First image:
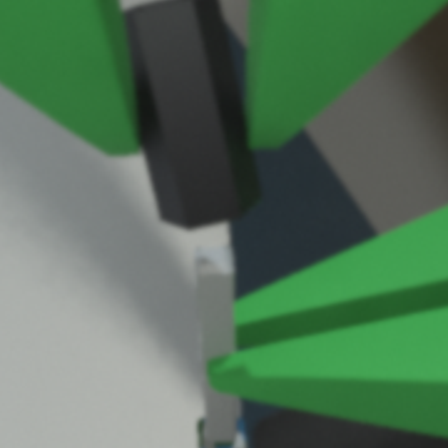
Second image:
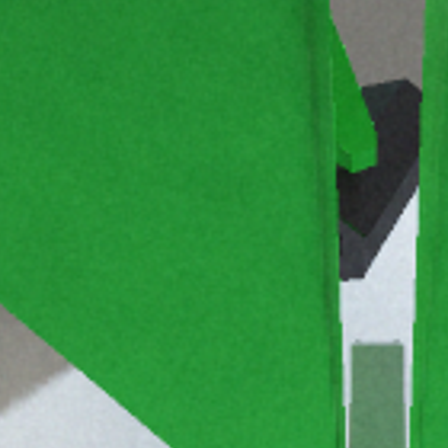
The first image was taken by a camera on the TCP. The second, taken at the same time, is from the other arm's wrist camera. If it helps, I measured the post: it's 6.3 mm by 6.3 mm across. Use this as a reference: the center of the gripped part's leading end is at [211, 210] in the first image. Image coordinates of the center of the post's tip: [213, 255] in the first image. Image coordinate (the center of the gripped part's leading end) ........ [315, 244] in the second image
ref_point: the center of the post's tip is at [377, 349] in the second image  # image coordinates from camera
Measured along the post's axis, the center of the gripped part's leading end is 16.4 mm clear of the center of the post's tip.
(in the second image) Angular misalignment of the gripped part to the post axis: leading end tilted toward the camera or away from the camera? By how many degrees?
toward, 10°

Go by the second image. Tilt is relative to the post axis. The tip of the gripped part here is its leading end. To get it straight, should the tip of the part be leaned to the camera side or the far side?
Lean it 10° to the far side.

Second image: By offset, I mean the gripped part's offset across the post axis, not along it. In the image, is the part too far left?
Yes

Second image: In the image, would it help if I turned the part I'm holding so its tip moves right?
Yes

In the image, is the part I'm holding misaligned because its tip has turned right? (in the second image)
No
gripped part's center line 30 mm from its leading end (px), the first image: [163, 8]
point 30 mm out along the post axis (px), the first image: [206, 102]
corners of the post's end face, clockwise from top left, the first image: [197, 245], [228, 243], [230, 265], [198, 267]
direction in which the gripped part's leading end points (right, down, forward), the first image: [0.22, 0.89, 0.40]
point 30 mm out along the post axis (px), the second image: [377, 167]
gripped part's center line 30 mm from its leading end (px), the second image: [398, 122]
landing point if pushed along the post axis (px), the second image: [312, 350]
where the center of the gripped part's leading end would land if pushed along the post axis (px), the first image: [215, 289]
